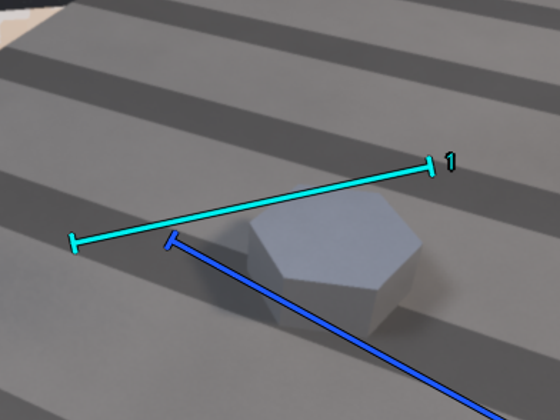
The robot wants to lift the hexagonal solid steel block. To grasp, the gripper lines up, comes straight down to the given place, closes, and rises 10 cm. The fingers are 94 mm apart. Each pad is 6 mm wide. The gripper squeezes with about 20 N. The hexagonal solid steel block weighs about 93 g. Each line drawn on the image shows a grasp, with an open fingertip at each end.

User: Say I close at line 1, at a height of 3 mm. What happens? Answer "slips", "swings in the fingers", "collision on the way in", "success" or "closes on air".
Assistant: closes on air
